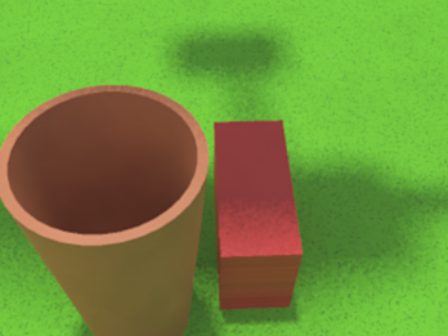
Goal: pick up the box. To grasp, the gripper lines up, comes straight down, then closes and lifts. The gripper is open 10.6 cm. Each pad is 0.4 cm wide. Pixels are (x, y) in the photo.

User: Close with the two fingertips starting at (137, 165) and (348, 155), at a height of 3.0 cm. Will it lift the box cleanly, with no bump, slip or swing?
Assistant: Yes.
